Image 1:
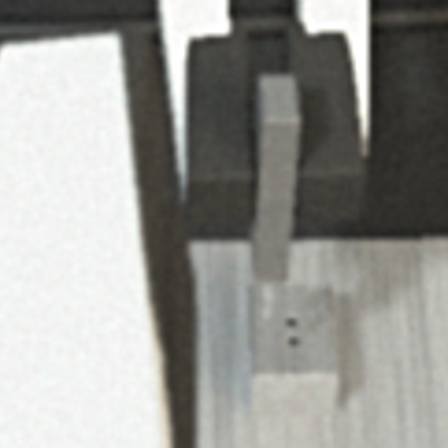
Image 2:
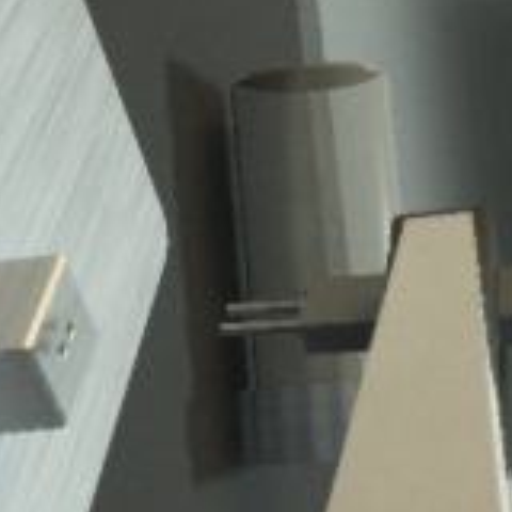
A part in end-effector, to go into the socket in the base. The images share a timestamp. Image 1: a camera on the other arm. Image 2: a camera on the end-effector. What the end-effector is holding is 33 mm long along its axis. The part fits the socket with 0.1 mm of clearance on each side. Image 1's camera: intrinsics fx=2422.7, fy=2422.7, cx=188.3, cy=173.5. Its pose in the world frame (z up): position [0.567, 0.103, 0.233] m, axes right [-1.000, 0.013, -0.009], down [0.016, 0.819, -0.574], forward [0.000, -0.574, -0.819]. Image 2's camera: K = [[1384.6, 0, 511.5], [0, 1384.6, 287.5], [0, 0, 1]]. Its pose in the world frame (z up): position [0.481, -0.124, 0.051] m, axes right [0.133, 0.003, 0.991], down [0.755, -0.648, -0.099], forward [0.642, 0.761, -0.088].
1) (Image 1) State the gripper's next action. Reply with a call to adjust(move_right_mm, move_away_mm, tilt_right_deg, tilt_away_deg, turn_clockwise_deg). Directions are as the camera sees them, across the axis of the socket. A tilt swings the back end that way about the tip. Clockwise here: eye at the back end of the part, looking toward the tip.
adjust(3.0, 4.6, -1, -6, 1)
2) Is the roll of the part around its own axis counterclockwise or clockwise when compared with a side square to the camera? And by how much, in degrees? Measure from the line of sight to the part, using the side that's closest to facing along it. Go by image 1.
Hard to tell from this view: probably between 16° clockwise and 18° counterclockwise. A closer look or another angle would help.
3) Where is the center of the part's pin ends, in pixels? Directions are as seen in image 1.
(265, 306)
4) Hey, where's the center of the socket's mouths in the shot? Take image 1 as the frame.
(292, 330)
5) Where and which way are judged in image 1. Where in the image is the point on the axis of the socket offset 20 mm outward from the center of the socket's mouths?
(297, 230)
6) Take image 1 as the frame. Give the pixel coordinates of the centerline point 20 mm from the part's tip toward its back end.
(273, 182)
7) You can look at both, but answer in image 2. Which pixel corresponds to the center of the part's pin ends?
(225, 319)
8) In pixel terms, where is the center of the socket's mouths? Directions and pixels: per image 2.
(66, 339)
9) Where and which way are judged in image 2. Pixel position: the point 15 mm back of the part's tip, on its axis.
(388, 311)
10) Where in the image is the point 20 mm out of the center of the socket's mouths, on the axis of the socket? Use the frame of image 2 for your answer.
(295, 316)
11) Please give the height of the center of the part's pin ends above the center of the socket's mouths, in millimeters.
12
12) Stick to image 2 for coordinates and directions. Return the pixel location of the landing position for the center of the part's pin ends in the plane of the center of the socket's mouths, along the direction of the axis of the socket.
(91, 333)
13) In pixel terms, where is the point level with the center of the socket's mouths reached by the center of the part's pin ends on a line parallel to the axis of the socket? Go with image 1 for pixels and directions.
(263, 365)
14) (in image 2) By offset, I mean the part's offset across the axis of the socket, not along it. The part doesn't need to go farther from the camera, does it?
No, it doesn't.
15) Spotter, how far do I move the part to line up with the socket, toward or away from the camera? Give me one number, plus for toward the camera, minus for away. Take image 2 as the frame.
+6 mm
